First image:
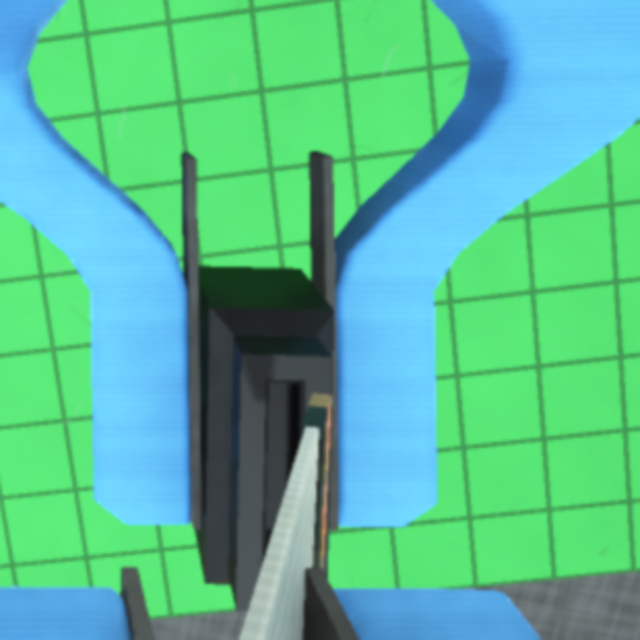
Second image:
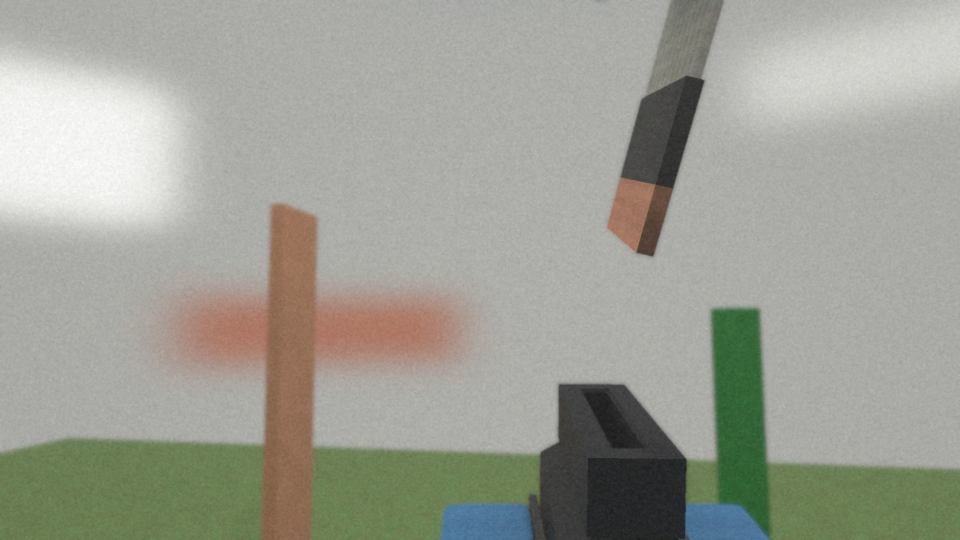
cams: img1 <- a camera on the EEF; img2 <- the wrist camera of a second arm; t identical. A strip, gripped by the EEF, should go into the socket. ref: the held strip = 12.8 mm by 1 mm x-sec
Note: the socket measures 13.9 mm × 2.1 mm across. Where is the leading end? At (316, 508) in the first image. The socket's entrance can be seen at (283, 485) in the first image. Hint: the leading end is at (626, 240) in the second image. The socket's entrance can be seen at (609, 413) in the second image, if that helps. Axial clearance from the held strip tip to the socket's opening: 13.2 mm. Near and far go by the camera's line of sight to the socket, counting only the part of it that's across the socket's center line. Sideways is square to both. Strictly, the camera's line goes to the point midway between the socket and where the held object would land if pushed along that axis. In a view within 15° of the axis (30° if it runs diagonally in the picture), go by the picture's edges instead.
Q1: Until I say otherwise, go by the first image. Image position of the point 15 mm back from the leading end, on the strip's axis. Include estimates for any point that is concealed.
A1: (299, 592)
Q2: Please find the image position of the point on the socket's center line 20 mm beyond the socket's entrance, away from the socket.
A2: (342, 633)
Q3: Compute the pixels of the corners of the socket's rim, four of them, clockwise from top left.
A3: (270, 383), (301, 384), (296, 585), (265, 584)
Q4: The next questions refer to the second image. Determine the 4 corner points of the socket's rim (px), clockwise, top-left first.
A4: (582, 389), (606, 389), (646, 447), (613, 446)
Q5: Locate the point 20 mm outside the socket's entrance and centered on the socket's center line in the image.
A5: (614, 146)
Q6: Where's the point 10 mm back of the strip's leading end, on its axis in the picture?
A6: (667, 90)
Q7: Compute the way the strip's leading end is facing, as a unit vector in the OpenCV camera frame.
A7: [-0.22, 0.96, 0.20]
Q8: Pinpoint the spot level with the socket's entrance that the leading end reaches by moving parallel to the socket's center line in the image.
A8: (622, 430)
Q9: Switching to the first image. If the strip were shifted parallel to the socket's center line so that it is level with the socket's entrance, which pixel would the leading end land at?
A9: (281, 430)
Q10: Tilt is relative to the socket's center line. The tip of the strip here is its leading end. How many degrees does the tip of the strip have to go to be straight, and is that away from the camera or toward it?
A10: 12.1°, toward the camera
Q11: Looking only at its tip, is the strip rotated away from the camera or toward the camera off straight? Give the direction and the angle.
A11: Away from the camera, 12.1°
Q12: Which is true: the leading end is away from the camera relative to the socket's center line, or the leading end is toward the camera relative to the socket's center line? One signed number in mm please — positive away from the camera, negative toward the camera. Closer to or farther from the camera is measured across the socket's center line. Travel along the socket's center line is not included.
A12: -3.6
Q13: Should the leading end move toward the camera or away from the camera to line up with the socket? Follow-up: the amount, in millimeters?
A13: Away, 3.6 mm
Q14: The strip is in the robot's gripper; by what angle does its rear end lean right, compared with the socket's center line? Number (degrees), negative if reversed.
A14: -8.8
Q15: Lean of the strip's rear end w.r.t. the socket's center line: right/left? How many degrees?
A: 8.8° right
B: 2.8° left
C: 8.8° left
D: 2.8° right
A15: C
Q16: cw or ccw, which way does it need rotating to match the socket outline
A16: ccw
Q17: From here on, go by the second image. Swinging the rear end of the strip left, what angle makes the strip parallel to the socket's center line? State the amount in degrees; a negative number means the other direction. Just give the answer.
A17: 14.1
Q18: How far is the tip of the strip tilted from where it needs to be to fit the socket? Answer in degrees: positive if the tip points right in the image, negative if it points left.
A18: -14.1°
